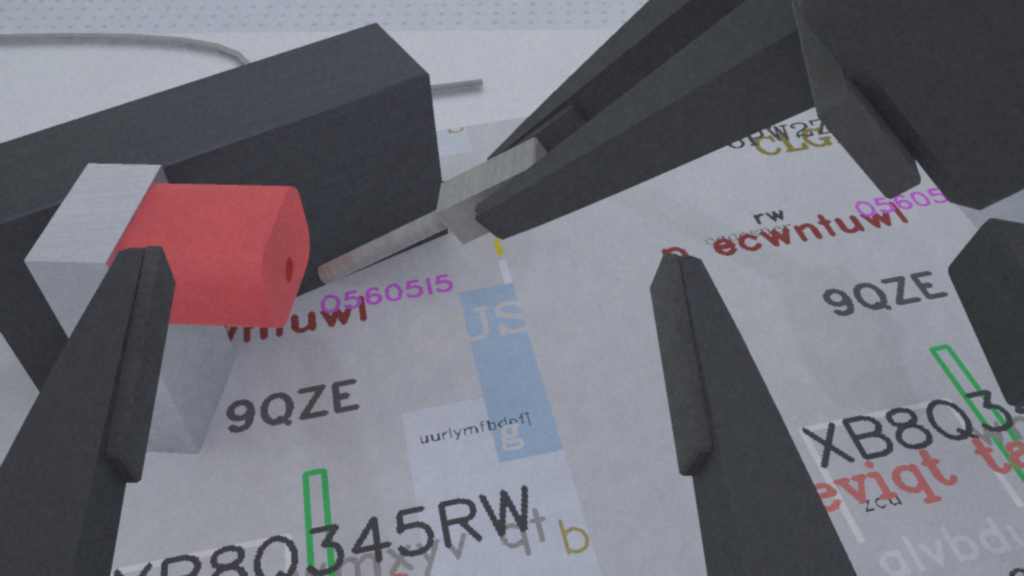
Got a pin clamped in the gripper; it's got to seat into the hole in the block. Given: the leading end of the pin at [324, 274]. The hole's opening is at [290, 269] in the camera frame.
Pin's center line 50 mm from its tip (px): [471, 204]
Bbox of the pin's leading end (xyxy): [318, 265, 331, 283]
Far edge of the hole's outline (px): [294, 269]
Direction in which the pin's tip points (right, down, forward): [-0.83, 0.35, 0.42]
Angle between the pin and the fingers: 11°
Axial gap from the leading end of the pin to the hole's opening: 8.8 mm
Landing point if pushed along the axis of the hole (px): [294, 273]

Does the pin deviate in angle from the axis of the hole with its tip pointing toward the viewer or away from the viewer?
Away

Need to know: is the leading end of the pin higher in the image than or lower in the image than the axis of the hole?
Lower

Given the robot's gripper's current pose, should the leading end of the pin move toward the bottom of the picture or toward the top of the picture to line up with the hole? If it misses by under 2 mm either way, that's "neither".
neither

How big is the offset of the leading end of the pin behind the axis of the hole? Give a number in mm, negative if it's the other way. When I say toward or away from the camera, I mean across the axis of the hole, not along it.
3.4

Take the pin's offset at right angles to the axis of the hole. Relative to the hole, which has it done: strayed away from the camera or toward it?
away

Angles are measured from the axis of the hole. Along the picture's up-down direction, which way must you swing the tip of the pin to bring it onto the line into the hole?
Upward

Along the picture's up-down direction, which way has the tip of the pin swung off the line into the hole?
Downward
